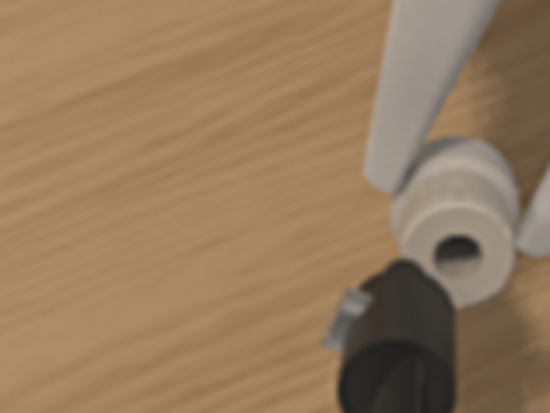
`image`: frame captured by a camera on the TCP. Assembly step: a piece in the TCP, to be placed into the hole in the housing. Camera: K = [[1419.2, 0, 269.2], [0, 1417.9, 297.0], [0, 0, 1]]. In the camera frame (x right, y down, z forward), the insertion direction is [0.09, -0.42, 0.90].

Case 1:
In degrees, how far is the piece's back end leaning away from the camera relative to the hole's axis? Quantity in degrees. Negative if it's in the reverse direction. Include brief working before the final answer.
If it were straight, the piece would be seen about 24° from end-on
It's seen about 24° from end-on
Its back end leans 24 - 24 = 0°
Answer: 0
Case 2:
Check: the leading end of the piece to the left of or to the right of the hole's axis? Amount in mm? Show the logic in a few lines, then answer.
Tip at (403, 277), hole at (457, 257)
Gap along the axis ≈ 0.2 mm
Pushed straight in, it lands at (403, 277)
Its miss has a component of 54.6 px to the left
Scale that way ≈ 7.75 px/mm
Offset = 54.6 / 7.75 = 7.0 mm
Answer: left, 7.0 mm
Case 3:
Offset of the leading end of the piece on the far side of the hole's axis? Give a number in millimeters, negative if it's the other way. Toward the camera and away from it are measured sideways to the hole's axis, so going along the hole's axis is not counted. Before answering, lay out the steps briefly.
Tip at (403, 277), hole at (457, 257)
Gap along the axis ≈ 0.2 mm
Pushed straight in, it lands at (403, 277)
Its miss has a component of 18.1 px further from the camera
Scale that way ≈ 7.04 px/mm
Offset = 18.1 / 7.04 = 2.6 mm
Answer: +2.6
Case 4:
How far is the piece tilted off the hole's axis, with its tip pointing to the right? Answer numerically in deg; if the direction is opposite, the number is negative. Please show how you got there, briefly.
Tip at (403, 277)
30 mm back along its center line: (396, 387)
If it were straight, that would be at (402, 387)
The difference has a component of 5.8 px to the left
At about 9.01 px/mm, that's 5.8 / 9.01 = 0.6 mm
Its back end leans asin(0.6 / 30) = 1° that way, so its tip points to the right
Answer: +1
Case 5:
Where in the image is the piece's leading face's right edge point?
(426, 277)
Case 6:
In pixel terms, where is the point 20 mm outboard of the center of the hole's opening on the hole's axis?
(462, 324)
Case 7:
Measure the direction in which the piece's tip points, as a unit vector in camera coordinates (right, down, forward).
[0.11, -0.42, 0.90]
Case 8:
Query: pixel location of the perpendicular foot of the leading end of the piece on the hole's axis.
(457, 257)
